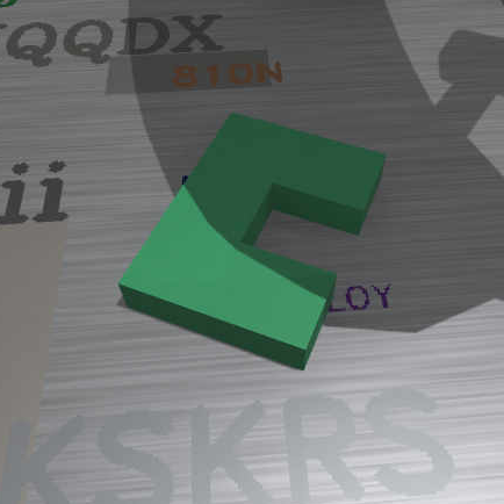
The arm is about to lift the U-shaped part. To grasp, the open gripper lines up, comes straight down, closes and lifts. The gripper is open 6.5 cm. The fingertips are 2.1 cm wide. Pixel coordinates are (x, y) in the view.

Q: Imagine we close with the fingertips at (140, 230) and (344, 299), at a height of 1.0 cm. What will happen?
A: It's held firmly, and lifts cleanly.
